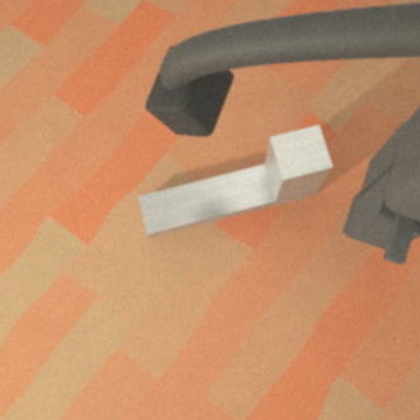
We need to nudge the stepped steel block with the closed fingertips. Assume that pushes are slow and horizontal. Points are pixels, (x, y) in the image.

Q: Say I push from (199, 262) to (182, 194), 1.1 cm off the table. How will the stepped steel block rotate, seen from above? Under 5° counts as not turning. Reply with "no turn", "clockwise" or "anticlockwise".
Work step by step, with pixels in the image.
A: In the image, it goes mostly up.
The center of mass is at (257, 182). Projected to the push's height, it's at (256, 187).
The push's line passes left of the center of mass.
Pushing up, left of the center of mass, turns it clockwise.
Answer: clockwise
